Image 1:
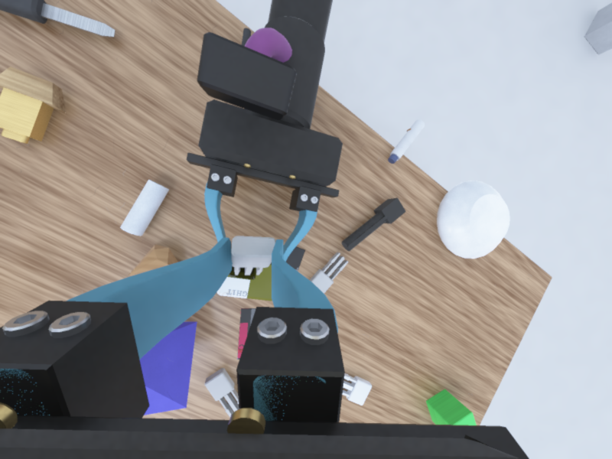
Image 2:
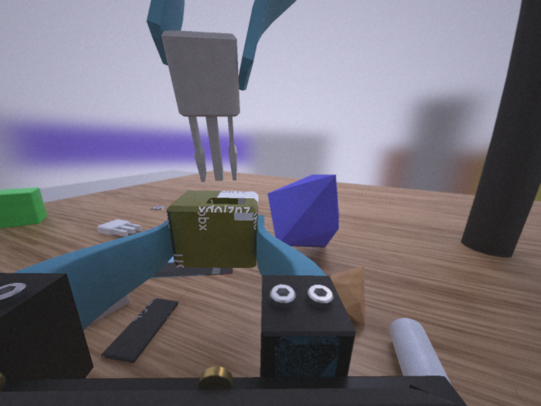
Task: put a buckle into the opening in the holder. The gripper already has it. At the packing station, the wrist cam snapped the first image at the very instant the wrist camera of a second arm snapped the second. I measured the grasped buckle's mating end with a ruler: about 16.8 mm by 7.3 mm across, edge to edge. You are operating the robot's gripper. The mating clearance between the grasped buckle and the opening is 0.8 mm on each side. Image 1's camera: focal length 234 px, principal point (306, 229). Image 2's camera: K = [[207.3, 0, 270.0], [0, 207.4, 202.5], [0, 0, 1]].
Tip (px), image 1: (247, 269)
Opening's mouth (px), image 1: (243, 272)
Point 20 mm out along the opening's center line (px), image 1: (243, 276)
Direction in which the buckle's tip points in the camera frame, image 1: [-0.29, 0.37, 0.88]
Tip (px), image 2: (219, 176)
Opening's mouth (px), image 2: (226, 200)
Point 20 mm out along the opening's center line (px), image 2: (224, 159)
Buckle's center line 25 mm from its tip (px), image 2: (212, 120)
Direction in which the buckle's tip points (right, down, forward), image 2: [-0.05, 0.76, 0.65]
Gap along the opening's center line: 13.0 mm
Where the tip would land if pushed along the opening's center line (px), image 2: (220, 203)
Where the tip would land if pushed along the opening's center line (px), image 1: (247, 266)
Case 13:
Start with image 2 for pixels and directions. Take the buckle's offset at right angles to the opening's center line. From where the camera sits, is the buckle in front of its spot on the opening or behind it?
in front
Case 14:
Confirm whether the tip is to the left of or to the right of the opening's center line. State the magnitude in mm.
2.7 mm left
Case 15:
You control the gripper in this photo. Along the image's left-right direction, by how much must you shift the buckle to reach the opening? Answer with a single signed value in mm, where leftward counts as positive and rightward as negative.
-2.7 mm
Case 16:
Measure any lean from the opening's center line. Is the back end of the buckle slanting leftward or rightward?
It slants leftward.
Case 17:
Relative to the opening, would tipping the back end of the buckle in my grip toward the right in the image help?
Yes
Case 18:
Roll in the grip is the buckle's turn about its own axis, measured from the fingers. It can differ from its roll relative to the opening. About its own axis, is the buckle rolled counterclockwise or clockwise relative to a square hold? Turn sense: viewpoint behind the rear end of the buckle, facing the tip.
Counterclockwise
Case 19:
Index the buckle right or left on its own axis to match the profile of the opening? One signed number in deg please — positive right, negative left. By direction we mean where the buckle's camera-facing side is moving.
-8
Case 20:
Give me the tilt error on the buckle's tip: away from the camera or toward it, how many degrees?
Away from the camera, 20°
